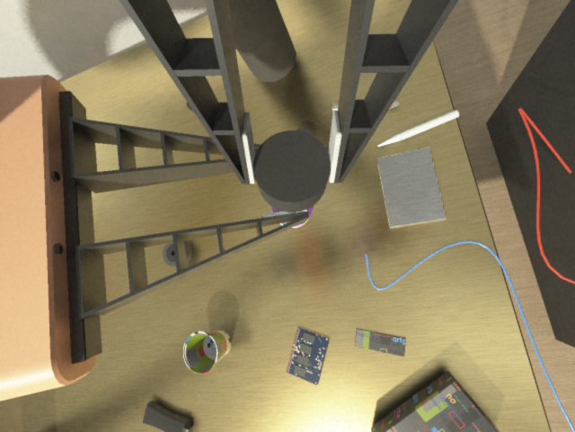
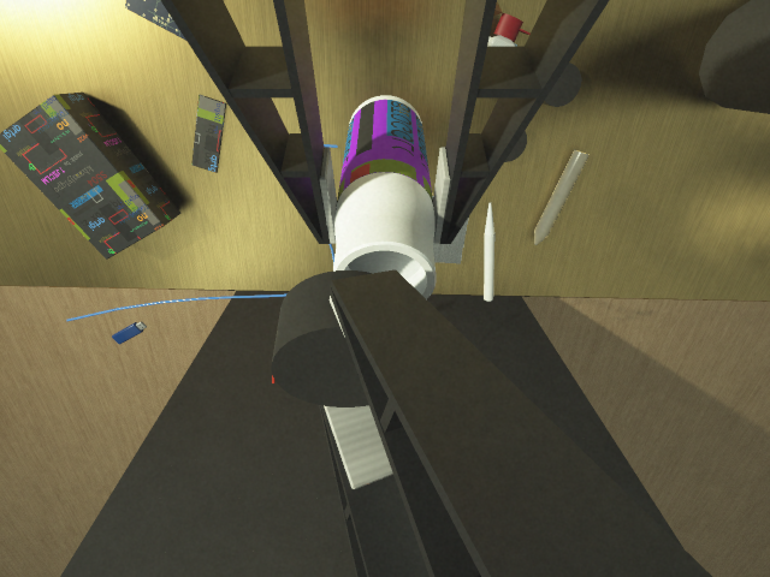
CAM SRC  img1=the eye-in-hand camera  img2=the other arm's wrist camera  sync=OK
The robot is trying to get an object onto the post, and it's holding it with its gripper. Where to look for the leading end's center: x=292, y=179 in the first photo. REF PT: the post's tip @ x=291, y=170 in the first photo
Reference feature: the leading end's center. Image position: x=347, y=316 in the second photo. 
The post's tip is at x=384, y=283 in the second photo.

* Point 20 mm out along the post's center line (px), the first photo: x=291, y=154
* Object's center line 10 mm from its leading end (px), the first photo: x=291, y=169
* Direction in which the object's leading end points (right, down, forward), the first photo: [0.02, 0.25, 0.97]
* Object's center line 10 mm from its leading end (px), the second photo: x=347, y=353
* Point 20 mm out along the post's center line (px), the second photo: x=383, y=348
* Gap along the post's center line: 12 mm
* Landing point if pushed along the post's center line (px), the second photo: x=351, y=279
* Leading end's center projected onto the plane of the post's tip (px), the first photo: x=292, y=187
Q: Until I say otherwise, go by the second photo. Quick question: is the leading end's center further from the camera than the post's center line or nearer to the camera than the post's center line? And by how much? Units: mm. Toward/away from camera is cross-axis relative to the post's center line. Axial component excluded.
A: Nearer, 1 mm
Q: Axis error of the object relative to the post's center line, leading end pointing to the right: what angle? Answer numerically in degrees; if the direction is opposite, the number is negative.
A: -4
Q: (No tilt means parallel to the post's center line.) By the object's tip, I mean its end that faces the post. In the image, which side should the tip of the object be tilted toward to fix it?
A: Right
